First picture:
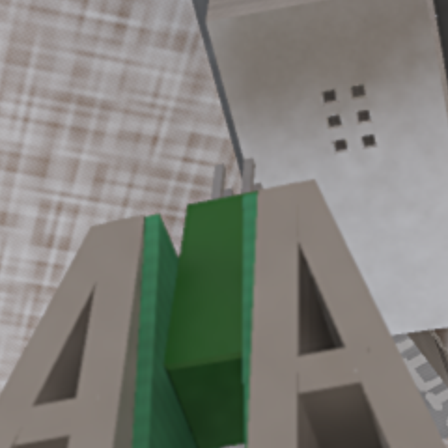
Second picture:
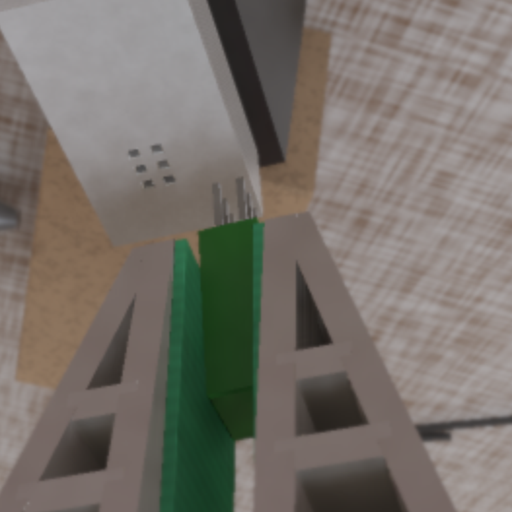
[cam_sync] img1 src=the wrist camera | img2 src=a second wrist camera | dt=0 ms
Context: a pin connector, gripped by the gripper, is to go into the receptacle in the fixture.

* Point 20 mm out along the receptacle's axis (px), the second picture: x=155, y=312
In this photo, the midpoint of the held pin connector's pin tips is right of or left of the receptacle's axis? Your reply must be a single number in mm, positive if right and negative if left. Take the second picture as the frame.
8.7
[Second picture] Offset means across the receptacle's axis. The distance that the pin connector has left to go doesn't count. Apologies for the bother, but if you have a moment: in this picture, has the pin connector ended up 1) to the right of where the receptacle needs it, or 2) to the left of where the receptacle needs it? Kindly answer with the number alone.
1
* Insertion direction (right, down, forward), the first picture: [0.07, -0.63, 0.77]
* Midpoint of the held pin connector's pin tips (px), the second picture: x=235, y=198
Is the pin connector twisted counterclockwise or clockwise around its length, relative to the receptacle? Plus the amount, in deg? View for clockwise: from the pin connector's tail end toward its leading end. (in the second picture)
2° counterclockwise
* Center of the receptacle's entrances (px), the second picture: x=152, y=167
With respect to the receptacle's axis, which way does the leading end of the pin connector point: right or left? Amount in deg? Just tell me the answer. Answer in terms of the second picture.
0°
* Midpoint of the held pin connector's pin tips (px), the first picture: x=243, y=189
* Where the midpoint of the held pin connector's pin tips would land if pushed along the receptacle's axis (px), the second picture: x=231, y=147
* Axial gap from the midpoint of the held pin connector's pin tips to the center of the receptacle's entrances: 7.5 mm
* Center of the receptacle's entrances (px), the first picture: x=349, y=119
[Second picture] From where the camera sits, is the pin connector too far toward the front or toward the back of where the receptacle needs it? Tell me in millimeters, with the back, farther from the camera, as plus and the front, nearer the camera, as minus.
-2.6 mm
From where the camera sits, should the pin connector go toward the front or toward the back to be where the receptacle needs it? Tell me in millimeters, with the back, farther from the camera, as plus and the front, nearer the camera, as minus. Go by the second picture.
+2.6 mm
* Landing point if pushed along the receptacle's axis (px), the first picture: x=248, y=141
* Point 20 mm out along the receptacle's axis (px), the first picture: x=347, y=259
